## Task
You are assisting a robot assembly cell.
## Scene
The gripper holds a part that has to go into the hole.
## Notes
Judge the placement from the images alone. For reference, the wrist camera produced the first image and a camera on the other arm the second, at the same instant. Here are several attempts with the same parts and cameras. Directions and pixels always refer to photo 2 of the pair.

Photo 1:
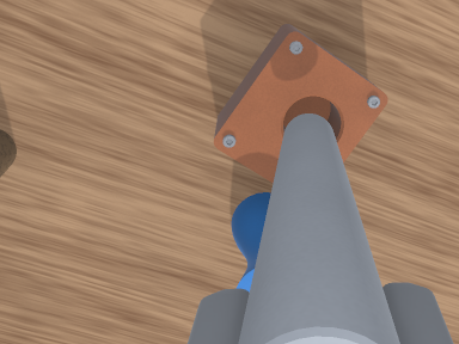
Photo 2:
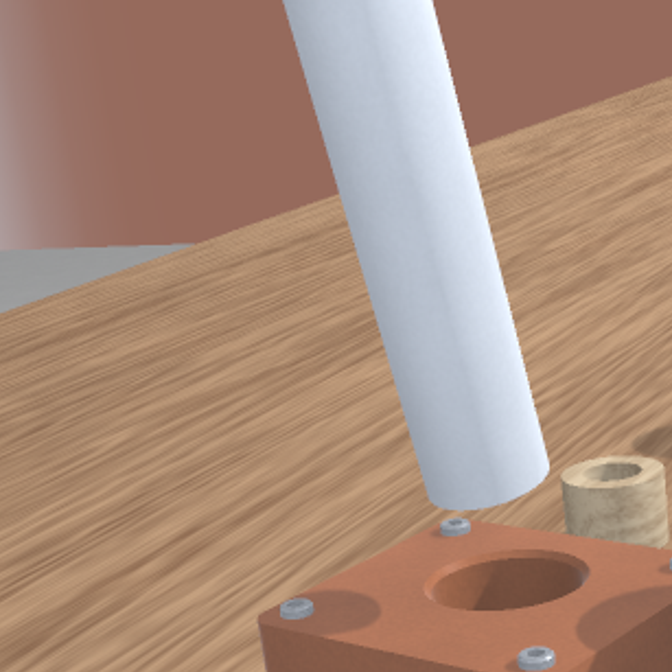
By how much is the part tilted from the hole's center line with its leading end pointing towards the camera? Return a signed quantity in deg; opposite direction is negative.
-7.3
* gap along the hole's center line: 17.5 mm

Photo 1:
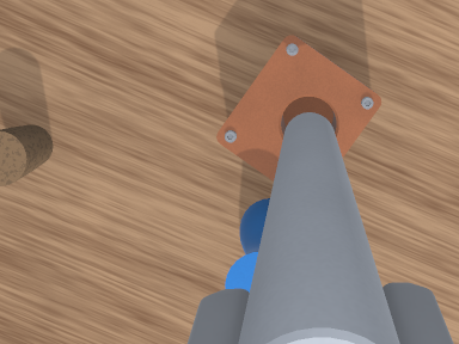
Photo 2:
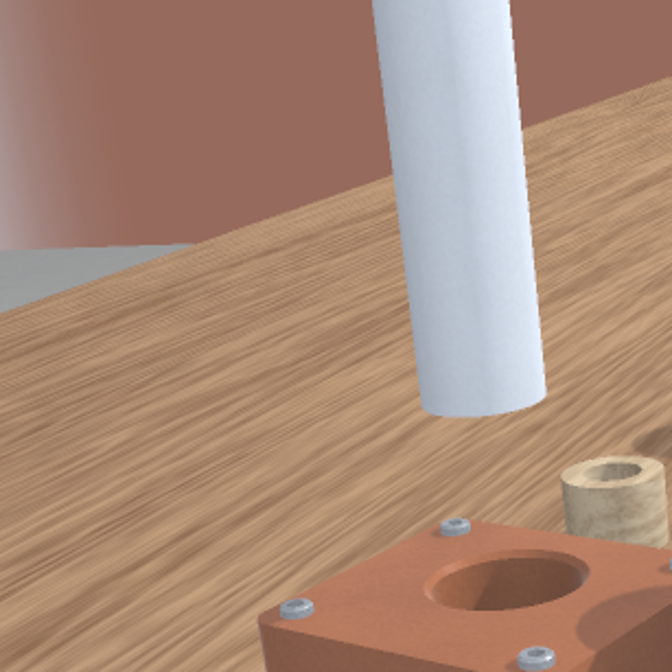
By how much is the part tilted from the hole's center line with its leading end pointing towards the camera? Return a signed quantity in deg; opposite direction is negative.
-0.1
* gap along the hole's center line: 28.8 mm

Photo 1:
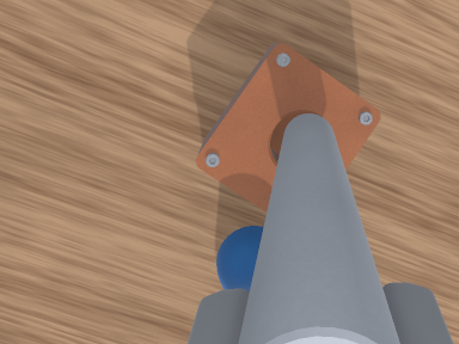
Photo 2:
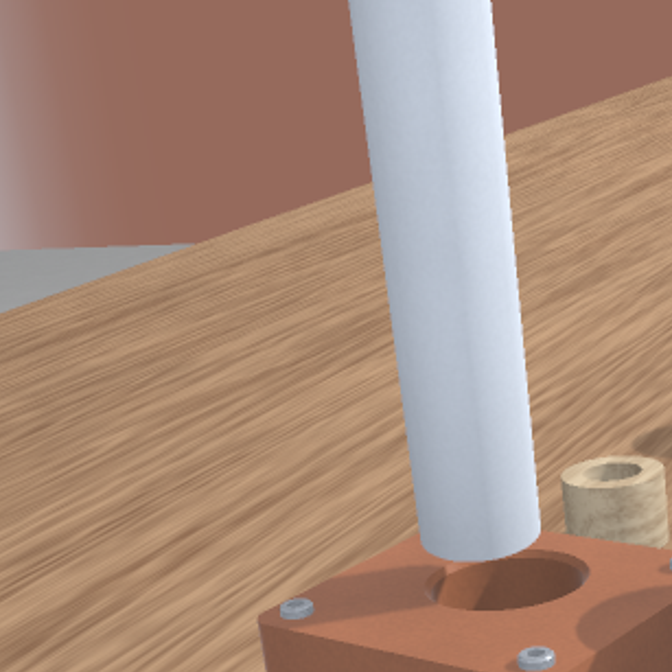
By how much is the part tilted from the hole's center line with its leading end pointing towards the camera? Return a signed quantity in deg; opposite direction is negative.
-7.7
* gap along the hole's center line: 7.2 mm

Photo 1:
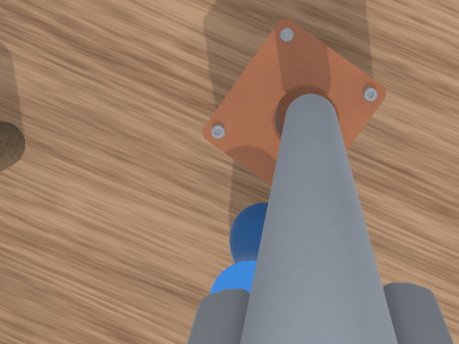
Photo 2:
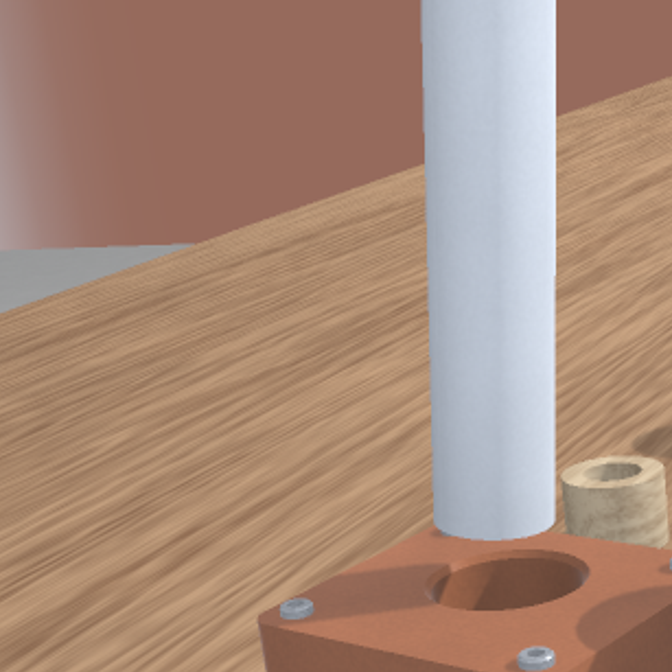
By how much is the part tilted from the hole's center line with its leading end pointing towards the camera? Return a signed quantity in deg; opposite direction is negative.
-0.7
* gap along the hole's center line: 9.1 mm

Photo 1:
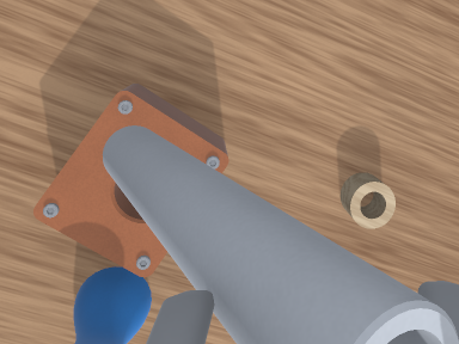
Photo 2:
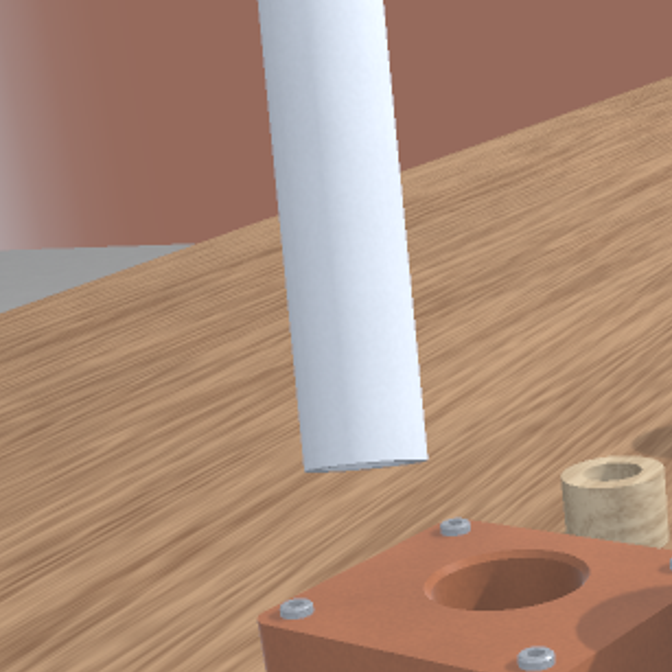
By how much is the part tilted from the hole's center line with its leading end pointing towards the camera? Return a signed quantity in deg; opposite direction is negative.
19.6
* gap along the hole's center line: 20.8 mm

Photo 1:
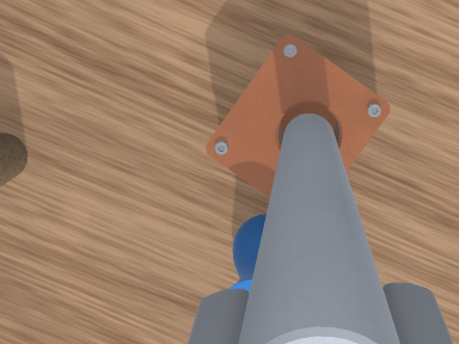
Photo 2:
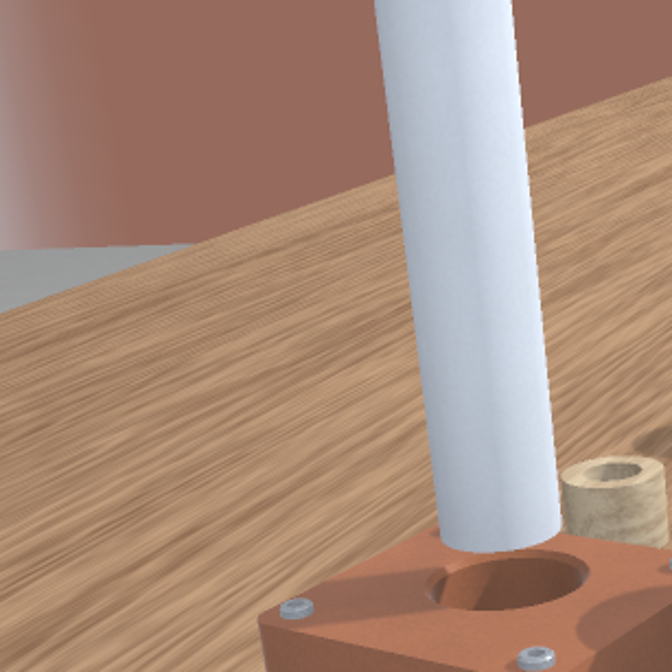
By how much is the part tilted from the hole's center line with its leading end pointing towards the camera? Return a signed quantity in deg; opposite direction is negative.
0.0
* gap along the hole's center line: 7.9 mm
